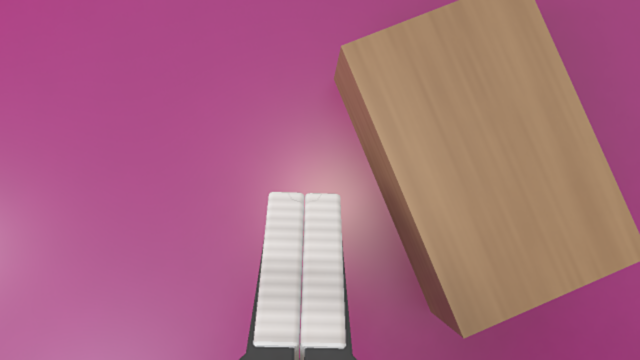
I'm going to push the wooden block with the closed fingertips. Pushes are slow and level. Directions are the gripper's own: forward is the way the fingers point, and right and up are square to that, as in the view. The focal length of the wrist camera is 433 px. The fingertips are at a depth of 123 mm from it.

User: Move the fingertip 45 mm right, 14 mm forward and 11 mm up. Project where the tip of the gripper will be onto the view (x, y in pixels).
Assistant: [459, 160]

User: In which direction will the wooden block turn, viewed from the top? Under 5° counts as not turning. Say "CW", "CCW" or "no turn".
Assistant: no turn
